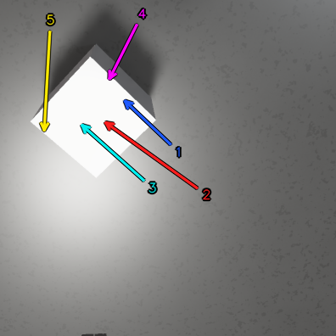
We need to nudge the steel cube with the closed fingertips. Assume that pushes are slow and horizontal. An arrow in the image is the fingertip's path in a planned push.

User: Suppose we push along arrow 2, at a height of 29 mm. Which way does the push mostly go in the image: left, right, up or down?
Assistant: left

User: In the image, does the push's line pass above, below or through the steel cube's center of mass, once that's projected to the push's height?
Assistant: Through it

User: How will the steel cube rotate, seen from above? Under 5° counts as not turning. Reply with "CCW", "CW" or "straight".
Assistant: straight
